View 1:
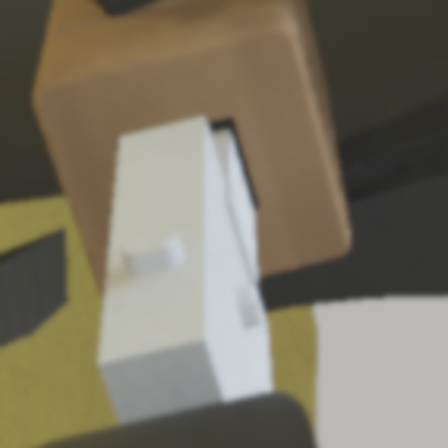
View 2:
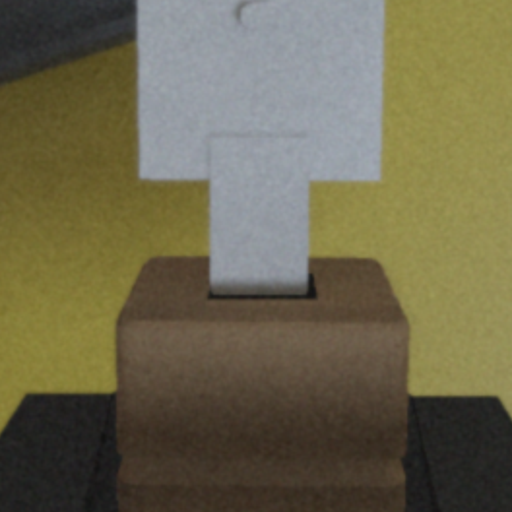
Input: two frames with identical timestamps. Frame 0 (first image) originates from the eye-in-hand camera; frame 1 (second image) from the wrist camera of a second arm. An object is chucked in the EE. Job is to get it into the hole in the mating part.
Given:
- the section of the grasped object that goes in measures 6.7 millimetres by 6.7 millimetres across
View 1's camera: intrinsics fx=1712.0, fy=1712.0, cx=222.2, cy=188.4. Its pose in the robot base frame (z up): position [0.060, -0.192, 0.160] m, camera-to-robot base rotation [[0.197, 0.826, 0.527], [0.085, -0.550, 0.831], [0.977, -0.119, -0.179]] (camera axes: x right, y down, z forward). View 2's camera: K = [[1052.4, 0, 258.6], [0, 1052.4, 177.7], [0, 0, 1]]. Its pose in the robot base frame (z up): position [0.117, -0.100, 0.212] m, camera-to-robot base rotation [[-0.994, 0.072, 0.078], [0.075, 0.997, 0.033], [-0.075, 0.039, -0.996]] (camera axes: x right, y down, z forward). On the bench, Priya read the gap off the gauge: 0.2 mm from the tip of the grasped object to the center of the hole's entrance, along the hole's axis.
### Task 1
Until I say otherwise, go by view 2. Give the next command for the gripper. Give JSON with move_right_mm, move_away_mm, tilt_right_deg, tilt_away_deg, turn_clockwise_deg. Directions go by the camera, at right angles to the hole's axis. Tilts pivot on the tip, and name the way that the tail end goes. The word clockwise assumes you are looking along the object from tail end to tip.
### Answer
{"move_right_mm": 0.3, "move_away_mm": 0.0, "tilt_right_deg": 0, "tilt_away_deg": 0, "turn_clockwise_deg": 0}
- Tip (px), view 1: (196, 179)
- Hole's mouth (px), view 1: (195, 175)
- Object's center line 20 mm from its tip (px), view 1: (195, 327)
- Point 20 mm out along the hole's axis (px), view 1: (193, 322)
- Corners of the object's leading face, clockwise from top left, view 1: (138, 149), (229, 127), (252, 208), (163, 229)
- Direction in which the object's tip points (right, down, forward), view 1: [-0.01, -0.46, 0.89]
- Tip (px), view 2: (259, 283)
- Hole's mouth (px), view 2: (262, 285)
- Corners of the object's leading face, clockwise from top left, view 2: (215, 271), (303, 272), (307, 295), (210, 295)
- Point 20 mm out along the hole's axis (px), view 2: (264, 4)
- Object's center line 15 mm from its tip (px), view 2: (260, 74)
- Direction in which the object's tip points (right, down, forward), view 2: [-0.01, 0.99, 0.16]
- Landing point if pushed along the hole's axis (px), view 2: (259, 285)
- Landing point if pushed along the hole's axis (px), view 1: (196, 178)
